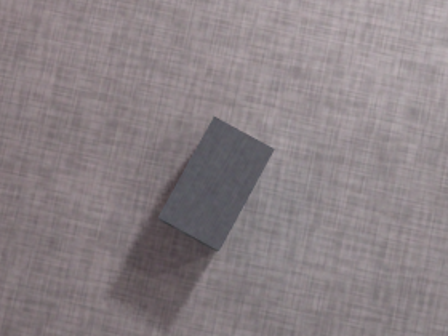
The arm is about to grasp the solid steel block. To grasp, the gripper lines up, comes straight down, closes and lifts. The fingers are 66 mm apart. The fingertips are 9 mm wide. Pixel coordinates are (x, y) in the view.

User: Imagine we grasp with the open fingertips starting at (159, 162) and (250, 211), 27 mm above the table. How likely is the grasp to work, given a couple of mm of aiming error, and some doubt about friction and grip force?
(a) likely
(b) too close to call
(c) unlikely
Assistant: a
